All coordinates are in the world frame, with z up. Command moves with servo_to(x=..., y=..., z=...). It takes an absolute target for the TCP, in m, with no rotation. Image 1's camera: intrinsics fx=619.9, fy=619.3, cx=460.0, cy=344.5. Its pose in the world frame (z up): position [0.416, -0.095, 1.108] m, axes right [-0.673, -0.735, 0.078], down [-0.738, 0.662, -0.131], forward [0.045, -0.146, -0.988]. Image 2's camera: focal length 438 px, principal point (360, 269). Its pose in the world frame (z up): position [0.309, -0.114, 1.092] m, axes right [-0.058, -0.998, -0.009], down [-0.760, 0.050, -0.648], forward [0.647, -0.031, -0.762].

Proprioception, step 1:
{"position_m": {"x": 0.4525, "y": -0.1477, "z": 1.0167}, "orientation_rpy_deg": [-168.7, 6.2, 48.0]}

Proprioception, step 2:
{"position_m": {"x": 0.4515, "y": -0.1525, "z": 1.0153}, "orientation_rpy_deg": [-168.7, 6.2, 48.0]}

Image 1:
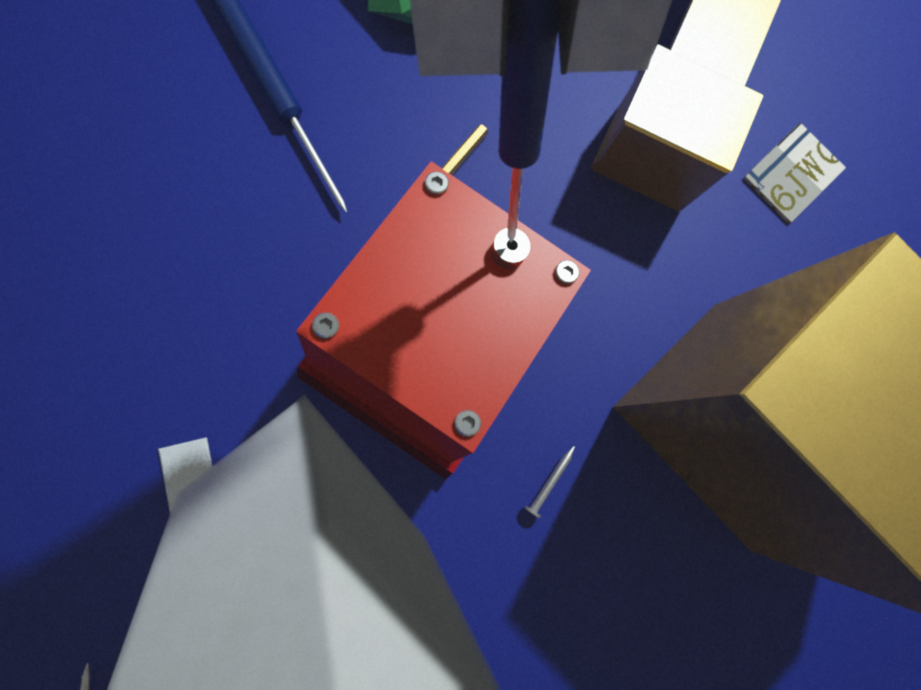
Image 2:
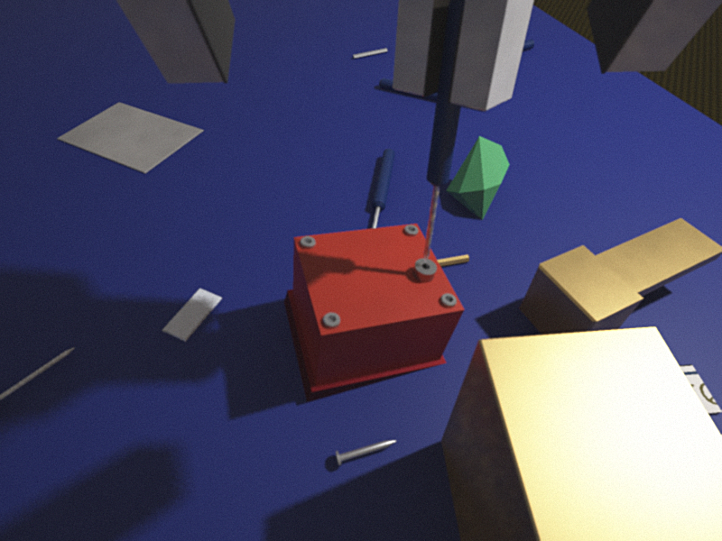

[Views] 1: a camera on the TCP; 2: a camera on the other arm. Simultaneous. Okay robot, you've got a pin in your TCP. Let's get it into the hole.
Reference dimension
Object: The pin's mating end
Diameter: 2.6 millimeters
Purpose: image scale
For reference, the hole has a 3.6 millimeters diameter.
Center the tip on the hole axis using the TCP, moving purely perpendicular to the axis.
servo_to(x=0.4509, y=-0.1531, z=1.0152)

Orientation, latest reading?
[-168.7, 6.2, 48.0]

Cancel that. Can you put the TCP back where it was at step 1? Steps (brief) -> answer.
Now at {"x": 0.4515, "y": -0.1525, "z": 1.0153}
Move by {"x": 0.0010, "y": 0.0048, "z": 0.0014}
x: 0.4515 + 0.0010 = 0.4525
y: -0.1525 + 0.0048 = -0.1477
z: 1.0153 + 0.0014 = 1.0167
Answer: servo_to(x=0.4525, y=-0.1477, z=1.0167)

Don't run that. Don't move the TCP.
servo_to(x=0.4515, y=-0.1525, z=1.0153)
